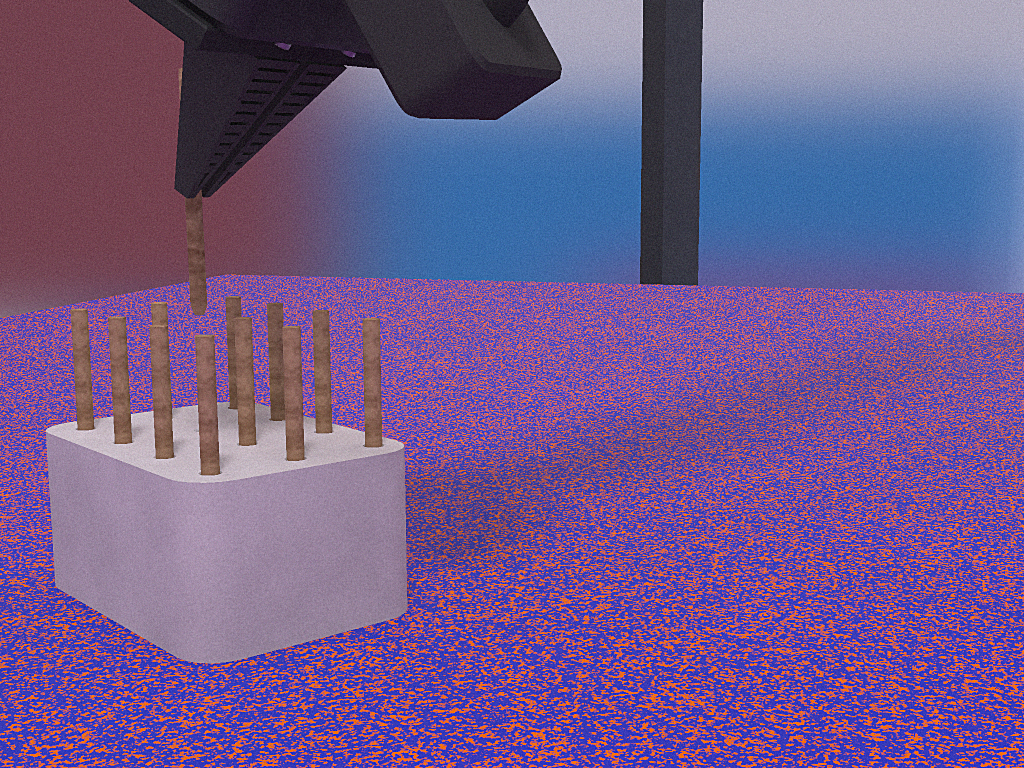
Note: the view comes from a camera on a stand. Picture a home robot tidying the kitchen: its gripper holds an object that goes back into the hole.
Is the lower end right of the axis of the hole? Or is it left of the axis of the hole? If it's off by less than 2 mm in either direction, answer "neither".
neither
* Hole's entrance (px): [204, 430]
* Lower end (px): [199, 314]
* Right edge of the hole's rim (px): [213, 429]
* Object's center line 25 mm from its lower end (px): [194, 222]
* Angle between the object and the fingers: 34 degrees
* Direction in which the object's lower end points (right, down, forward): [0.01, 0.99, 0.17]
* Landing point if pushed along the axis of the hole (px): [204, 430]
